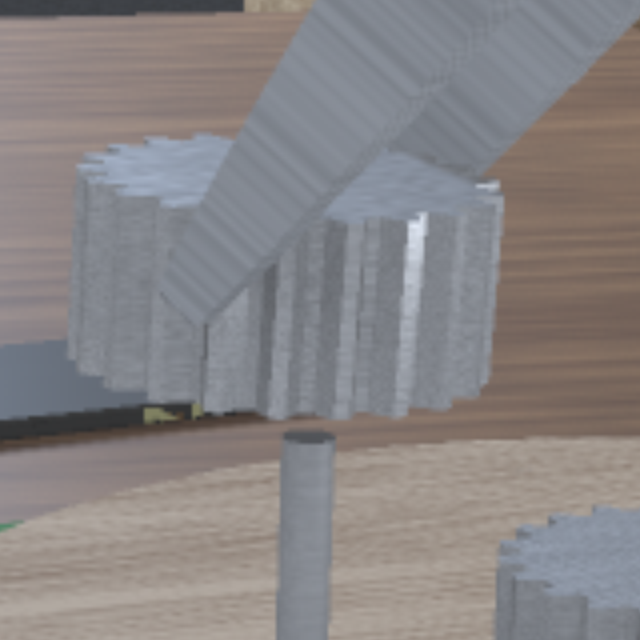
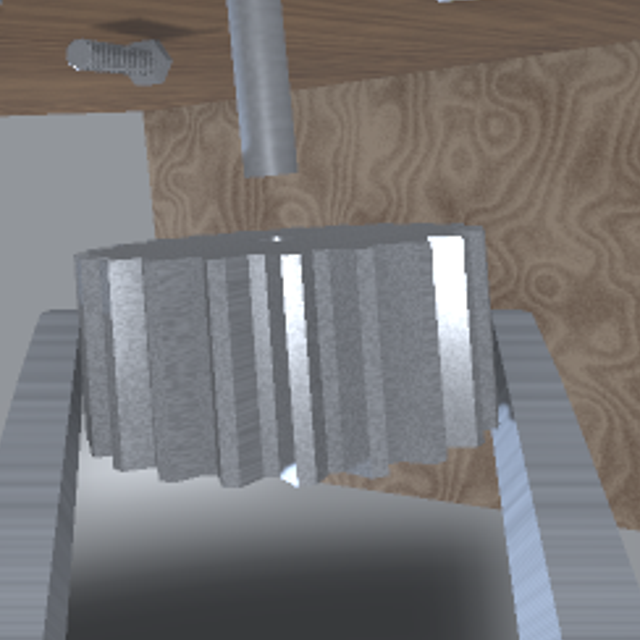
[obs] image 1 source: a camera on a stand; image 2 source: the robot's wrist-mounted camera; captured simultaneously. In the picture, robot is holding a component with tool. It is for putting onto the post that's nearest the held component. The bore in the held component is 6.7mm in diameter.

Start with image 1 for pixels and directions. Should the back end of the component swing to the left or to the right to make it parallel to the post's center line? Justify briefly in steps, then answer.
Leading end at (277, 366)
10 mm back along its center line: (283, 283)
If it were straight, that would be at (280, 283)
The difference has a component of 3.1 px to the right
At about 8.49 px/mm, that's 3.1 / 8.49 = 0.4 mm
Its back end leans asin(0.4 / 10) = 2° that way, so its leading end points to the left
=> Left
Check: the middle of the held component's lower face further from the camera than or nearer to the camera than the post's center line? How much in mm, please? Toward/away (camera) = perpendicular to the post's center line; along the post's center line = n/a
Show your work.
Image 1: leading end at (277, 366), post at (308, 436)
Image 2: leading end at (276, 239), post at (271, 175)
Let g be the gap along the axis, d the offset away from image 1's camera, and s the offset to the right in image 1
s ≈ -3.9 mm
In image 1 it looks 8.2 mm out along the axis: 0.96 g + 0.27 d = 8.2
In image 2 it looks -0.1 mm across the axis (right is positive): -0.95 d - 0.31 s = -0.1
Solving: g = 8.2 mm, d = 1.4 mm
=> Further, 1.4 mm
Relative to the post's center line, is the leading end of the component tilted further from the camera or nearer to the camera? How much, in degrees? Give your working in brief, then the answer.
If it were straight, the component would be seen about 75° from end-on
It's seen about 76° from end-on
Its back end leans 76 - 75 = 1° further from the camera, so its leading end points nearer to the camera
=> Nearer, 1°
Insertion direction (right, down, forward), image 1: [-0.02, 0.93, 0.38]
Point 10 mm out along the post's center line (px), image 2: (279, 257)
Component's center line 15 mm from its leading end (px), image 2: (285, 359)
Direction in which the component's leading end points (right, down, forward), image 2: [-0.07, -1.00, 0.01]
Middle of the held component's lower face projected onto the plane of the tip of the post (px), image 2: (270, 174)
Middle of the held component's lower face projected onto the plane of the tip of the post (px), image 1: (275, 432)
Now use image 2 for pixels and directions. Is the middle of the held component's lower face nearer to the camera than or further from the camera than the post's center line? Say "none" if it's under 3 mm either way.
Further
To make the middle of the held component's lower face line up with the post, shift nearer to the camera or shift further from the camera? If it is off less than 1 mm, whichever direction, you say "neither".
Nearer
